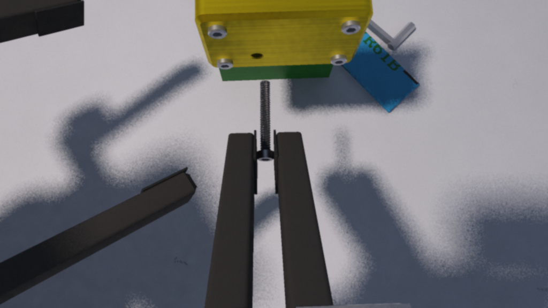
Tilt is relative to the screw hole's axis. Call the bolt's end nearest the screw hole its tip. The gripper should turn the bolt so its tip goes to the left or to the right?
So the tip goes to the left.
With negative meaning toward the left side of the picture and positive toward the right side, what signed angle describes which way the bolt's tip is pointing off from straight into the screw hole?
+1.9°
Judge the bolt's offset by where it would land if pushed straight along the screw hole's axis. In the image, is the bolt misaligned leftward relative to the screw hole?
No
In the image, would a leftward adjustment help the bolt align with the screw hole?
Yes
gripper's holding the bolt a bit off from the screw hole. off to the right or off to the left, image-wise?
to the right
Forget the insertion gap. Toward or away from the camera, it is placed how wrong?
Too much toward the camera
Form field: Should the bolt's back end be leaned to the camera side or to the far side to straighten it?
The back end should be leaned 3.0° to the far side.
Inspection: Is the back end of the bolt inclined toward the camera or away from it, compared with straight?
The back end is inclined 3.0° toward the camera.
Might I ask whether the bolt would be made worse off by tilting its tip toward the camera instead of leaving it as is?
No
